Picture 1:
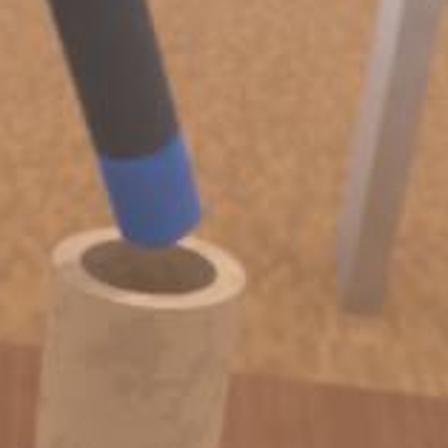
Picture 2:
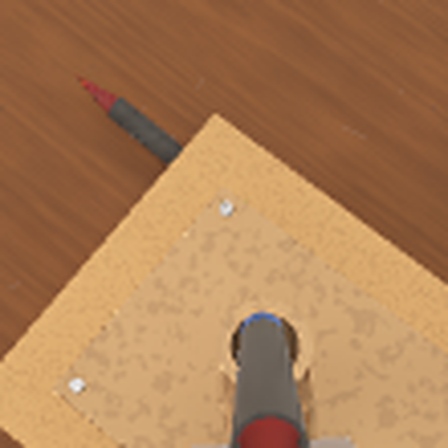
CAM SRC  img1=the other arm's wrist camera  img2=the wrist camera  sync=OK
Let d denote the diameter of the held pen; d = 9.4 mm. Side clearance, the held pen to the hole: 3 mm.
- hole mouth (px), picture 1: (148, 265)
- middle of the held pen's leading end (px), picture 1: (162, 226)
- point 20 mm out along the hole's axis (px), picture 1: (170, 91)
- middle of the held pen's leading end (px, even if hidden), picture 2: (262, 333)
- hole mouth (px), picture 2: (265, 346)
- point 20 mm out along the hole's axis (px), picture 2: (264, 317)
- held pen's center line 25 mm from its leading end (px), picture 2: (263, 350)
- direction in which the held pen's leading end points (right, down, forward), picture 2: [-0.02, -0.28, 0.96]
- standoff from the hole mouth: 4.3 mm
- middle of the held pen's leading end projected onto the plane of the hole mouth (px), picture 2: (262, 339)
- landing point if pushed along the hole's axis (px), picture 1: (157, 261)
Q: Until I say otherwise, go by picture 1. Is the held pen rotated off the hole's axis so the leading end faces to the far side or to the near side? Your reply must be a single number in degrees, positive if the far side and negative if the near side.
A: 17
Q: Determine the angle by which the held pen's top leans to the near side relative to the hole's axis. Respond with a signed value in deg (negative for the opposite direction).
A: 17
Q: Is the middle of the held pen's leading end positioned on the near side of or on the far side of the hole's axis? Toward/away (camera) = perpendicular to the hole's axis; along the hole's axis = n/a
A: far side
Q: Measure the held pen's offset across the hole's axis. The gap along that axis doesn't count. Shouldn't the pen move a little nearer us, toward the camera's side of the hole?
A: Yes
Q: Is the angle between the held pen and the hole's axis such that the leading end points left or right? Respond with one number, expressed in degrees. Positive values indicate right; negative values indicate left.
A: 19
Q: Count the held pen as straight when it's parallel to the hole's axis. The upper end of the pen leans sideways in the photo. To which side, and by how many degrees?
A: Left, 19°
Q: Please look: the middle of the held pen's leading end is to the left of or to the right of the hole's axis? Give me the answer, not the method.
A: right
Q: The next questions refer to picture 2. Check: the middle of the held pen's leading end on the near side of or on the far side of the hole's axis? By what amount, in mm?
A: 1.7 mm to the far side
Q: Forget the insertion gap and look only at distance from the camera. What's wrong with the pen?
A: Too far from the camera.
